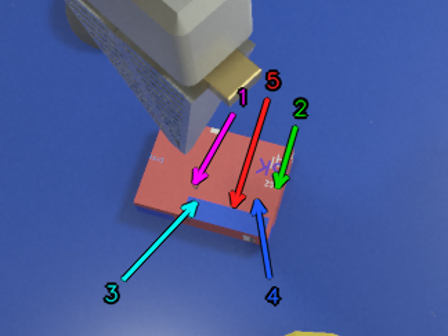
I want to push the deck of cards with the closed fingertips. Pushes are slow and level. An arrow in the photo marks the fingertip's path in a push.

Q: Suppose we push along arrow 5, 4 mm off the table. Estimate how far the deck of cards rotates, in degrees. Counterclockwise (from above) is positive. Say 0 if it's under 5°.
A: -42
